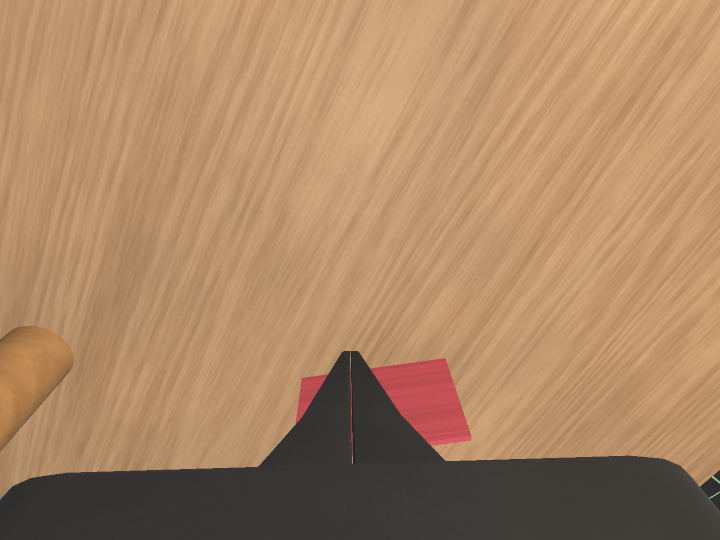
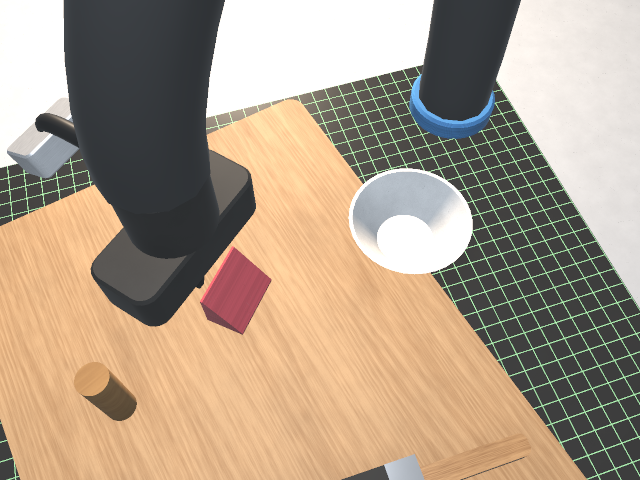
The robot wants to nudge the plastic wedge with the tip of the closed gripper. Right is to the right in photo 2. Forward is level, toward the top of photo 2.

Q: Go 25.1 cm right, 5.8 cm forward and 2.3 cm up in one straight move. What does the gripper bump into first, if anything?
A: The plastic wedge
